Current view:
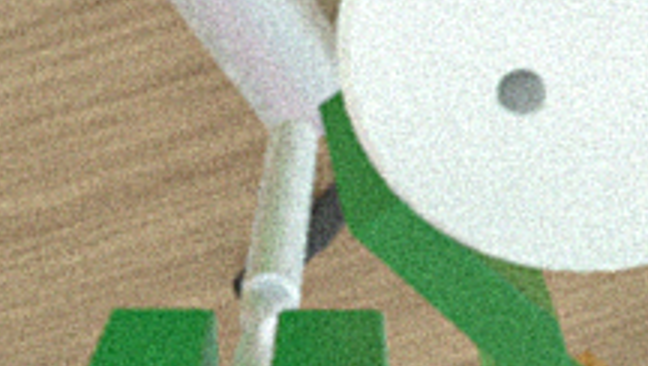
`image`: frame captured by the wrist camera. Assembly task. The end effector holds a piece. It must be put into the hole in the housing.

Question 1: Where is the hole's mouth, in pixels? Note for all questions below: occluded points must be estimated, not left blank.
[521, 94]

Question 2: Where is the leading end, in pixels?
[293, 138]

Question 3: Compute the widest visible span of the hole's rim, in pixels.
50

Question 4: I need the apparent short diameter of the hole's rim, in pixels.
45

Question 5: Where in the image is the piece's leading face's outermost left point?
[274, 137]

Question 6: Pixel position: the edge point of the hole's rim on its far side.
[518, 116]

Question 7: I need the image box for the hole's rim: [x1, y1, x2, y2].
[496, 71, 546, 116]

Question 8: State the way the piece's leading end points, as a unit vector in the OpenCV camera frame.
[0.03, -0.48, 0.88]

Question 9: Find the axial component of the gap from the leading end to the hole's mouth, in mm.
7.8

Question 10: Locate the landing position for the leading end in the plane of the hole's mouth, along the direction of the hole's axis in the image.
[301, 101]

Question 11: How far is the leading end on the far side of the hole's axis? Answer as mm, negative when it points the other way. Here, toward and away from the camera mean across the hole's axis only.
2.3

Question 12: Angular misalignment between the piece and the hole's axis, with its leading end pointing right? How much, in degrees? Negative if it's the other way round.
-1.8

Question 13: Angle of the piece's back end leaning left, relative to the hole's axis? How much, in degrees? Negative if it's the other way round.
-1.8
